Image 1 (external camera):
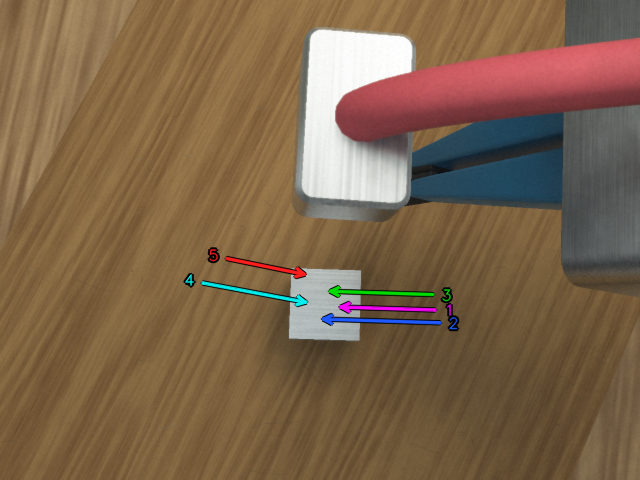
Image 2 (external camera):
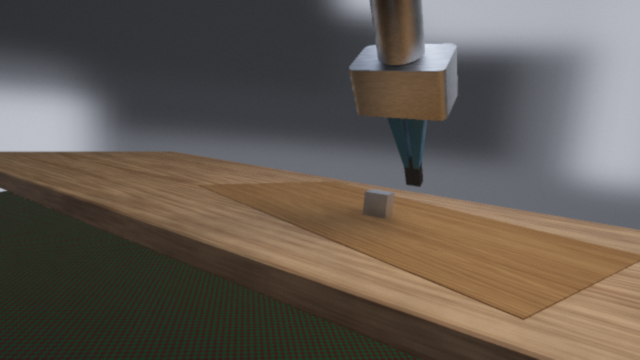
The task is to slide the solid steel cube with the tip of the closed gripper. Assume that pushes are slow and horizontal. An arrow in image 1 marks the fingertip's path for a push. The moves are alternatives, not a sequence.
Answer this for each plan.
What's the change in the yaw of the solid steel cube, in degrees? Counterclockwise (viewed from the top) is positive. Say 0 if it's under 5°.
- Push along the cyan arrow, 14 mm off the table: 0
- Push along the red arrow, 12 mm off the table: -47
